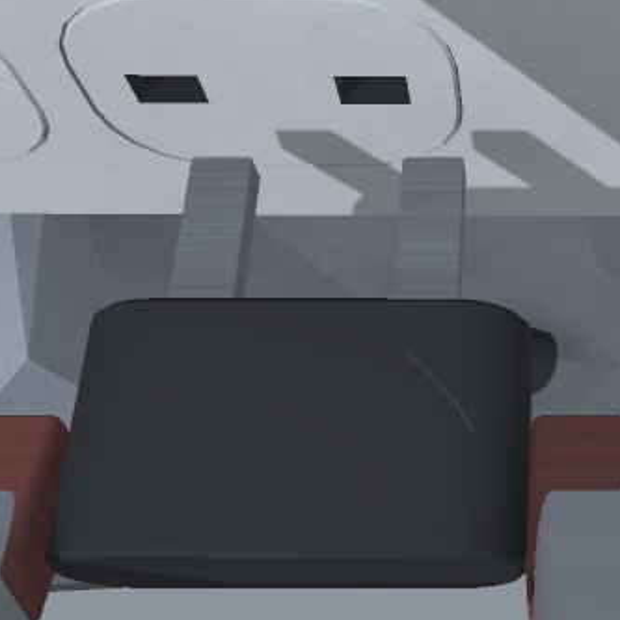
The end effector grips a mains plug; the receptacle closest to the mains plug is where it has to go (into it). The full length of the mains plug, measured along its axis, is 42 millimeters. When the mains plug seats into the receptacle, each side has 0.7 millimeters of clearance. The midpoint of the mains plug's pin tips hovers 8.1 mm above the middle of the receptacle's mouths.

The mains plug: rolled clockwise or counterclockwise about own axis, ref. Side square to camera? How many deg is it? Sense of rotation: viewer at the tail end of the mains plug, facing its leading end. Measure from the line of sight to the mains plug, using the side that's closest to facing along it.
counterclockwise, 13°
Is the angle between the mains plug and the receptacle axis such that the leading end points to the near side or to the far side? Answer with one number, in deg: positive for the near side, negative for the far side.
0
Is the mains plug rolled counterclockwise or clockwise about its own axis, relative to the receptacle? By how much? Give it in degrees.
counterclockwise, 1°
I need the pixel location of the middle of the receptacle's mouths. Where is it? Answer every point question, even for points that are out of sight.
(270, 89)
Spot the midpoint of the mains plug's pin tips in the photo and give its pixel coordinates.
(331, 164)
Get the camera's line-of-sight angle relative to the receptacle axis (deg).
57°
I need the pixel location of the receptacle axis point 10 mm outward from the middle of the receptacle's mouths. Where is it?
(259, 170)
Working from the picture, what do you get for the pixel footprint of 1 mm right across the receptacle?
9.6
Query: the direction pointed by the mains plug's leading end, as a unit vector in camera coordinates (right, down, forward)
[0.00, -0.89, 0.46]
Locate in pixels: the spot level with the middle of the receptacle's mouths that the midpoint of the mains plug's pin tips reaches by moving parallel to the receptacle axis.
(337, 99)
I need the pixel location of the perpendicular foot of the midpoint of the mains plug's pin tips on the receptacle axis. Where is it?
(261, 155)
